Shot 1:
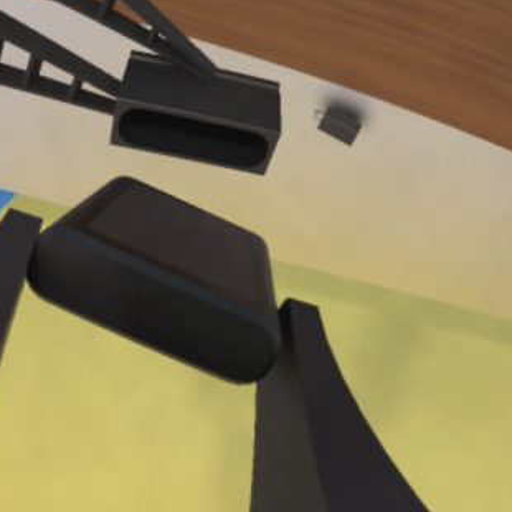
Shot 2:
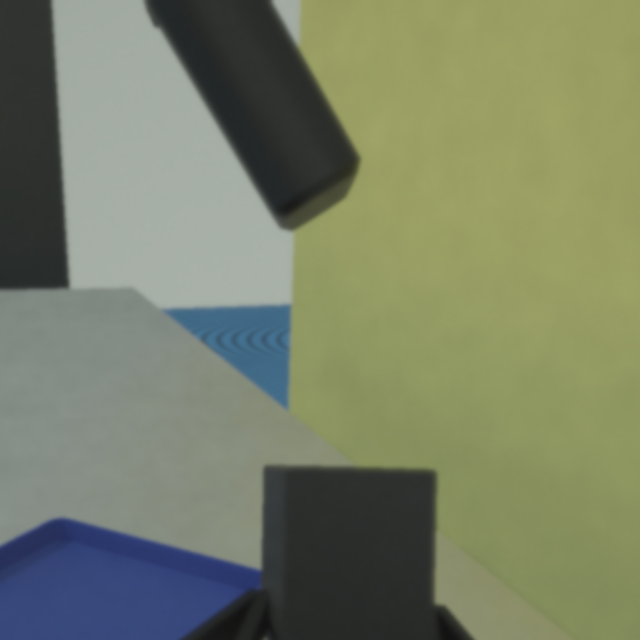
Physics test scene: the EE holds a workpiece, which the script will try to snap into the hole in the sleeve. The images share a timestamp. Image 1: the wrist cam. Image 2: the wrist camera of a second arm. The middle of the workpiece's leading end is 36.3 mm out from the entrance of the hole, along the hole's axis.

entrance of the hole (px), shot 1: [193, 138]
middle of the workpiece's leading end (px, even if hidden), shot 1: [183, 228]
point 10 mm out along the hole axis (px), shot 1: [190, 162]
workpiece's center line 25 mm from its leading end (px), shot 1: [172, 257]
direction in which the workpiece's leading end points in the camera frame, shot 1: [0.01, -0.26, 0.97]
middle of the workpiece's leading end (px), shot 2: [320, 206]
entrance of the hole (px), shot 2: [334, 466]
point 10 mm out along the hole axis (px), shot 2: [335, 395]
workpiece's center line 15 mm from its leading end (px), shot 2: [263, 108]
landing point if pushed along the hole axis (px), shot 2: [314, 466]
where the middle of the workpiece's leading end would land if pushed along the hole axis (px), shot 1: [195, 131]
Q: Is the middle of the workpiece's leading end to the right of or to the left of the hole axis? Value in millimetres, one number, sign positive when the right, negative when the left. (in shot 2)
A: -2.8
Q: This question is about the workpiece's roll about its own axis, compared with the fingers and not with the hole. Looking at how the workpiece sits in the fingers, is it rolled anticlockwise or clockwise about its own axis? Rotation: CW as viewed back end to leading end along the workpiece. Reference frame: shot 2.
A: clockwise
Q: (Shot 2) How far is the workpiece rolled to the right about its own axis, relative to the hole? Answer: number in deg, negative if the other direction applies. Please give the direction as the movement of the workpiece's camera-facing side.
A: -10
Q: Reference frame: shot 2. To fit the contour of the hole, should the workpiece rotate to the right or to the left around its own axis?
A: right
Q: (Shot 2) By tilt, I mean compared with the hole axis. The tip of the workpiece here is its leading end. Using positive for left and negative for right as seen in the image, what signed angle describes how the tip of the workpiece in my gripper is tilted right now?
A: -32°
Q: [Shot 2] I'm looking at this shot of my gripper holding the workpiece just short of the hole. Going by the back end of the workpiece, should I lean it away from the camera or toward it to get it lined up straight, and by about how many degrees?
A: Away from the camera, 14°
